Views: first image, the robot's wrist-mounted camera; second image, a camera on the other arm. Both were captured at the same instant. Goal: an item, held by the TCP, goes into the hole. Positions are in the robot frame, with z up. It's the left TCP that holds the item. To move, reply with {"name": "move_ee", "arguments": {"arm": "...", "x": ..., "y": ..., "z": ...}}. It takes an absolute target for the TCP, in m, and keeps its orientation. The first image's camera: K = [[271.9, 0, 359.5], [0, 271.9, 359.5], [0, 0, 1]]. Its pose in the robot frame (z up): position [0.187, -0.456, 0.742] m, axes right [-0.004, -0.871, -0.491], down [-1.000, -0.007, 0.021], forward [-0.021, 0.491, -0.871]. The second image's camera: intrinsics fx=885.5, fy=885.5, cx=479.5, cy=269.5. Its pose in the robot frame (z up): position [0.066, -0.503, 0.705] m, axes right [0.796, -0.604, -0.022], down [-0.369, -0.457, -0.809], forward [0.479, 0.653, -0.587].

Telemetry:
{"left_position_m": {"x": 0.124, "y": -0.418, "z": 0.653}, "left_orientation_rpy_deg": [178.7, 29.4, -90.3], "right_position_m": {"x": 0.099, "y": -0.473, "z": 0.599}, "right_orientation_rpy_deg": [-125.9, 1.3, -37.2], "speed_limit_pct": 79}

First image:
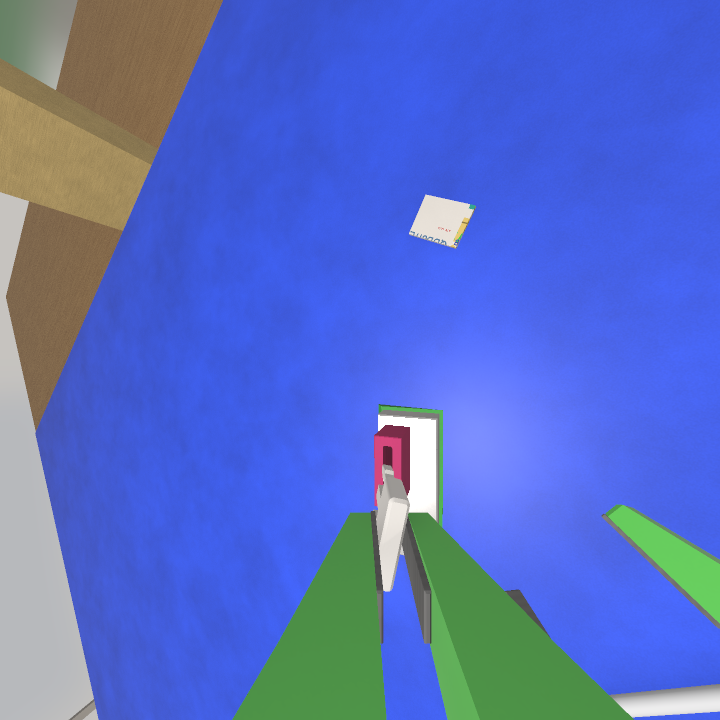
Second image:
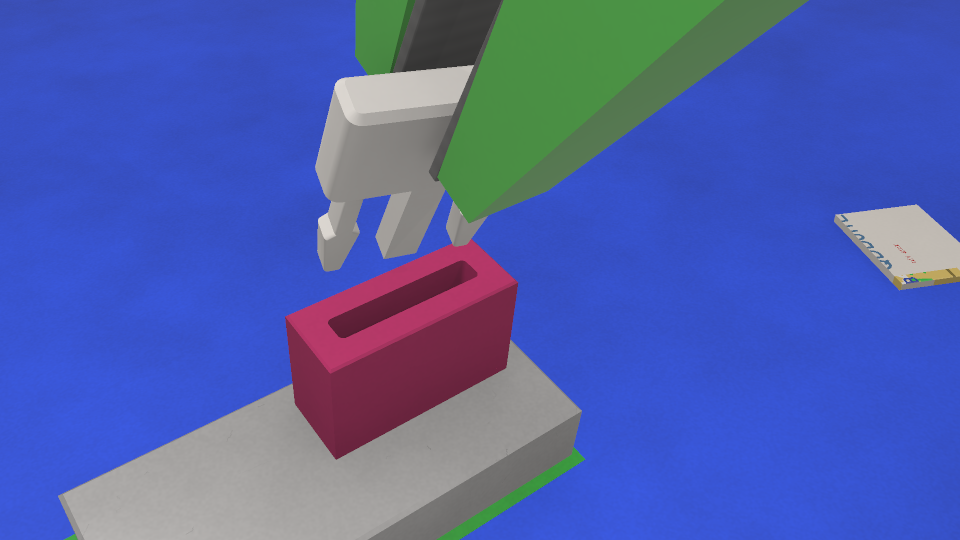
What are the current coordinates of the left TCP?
{"x": 0.124, "y": -0.418, "z": 0.653}
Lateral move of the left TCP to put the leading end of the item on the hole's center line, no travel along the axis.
{"name": "move_ee", "arguments": {"arm": "left", "x": 0.127, "y": -0.417, "z": 0.653}}
